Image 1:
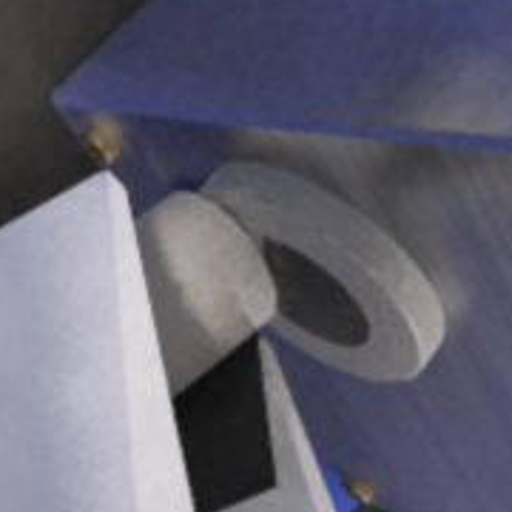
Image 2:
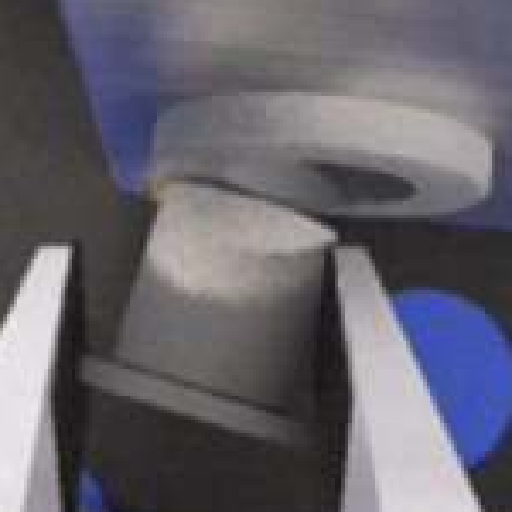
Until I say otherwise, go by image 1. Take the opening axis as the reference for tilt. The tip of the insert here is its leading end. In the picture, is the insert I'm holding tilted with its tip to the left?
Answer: No

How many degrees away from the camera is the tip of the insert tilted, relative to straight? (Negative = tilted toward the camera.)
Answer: 6°

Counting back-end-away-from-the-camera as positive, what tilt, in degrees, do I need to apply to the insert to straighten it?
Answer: 6 degrees

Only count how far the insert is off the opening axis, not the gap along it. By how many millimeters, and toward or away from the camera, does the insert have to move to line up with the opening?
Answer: 2 mm toward the camera.

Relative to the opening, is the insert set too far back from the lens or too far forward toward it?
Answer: Too far back from the lens, 2 mm.

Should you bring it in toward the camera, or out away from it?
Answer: In toward the camera

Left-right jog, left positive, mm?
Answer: -8 mm
